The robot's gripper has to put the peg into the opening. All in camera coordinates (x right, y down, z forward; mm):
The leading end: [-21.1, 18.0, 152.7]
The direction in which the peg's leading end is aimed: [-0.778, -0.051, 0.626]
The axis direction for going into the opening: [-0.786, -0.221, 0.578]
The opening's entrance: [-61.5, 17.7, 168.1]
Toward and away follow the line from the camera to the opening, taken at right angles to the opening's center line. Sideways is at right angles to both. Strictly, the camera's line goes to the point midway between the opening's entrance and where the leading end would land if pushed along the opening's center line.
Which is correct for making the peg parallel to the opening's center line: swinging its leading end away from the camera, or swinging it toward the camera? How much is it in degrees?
Toward, 6°
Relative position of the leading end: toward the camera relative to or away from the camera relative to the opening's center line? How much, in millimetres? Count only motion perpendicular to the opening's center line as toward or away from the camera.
Away, 7.0 mm
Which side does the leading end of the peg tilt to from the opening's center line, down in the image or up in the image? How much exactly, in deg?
Down, 8°
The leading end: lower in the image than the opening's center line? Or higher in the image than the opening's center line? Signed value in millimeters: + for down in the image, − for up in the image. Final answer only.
-12.8
